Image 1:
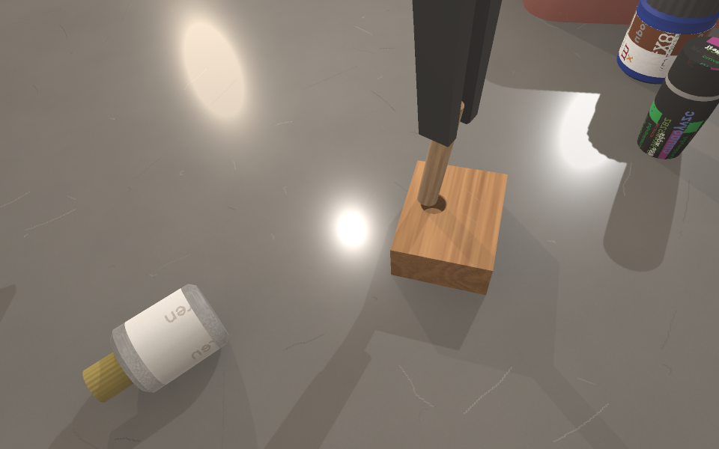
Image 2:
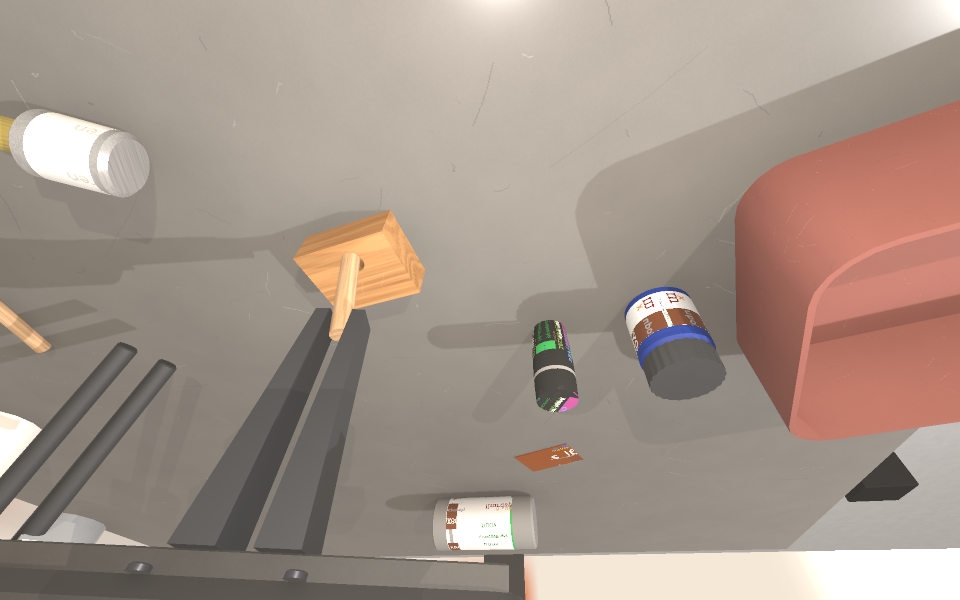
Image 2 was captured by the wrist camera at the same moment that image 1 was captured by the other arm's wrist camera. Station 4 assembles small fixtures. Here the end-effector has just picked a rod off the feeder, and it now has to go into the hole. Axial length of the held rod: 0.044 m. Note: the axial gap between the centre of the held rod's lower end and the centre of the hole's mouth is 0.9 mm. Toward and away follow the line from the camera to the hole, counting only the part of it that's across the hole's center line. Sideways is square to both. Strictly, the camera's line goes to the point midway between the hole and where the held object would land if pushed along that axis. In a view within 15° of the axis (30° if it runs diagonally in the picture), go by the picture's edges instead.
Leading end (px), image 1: (427, 198)
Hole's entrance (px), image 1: (433, 203)
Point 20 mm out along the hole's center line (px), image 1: (436, 168)
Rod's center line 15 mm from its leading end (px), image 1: (434, 170)
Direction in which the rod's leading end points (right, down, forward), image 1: [-0.08, 0.67, 0.74]
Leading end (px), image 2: (350, 259)
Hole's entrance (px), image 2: (353, 263)
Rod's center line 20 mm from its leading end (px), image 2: (346, 290)
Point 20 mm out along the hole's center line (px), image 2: (339, 292)
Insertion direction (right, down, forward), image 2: [0.04, -0.69, 0.72]
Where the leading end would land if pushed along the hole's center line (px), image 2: (351, 258)
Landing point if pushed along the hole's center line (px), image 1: (426, 200)
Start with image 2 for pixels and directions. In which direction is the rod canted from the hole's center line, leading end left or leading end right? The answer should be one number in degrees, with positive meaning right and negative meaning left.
-10
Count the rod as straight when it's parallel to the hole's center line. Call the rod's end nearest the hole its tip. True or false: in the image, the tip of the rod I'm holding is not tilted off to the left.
False
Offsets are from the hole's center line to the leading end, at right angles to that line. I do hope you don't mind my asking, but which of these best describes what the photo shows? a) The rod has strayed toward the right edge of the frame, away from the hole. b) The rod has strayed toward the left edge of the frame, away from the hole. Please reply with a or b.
b
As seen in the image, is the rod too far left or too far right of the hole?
Too far left
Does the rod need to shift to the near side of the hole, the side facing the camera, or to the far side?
far
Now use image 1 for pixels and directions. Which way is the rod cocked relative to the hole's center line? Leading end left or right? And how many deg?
Left, 8°
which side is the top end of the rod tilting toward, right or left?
right
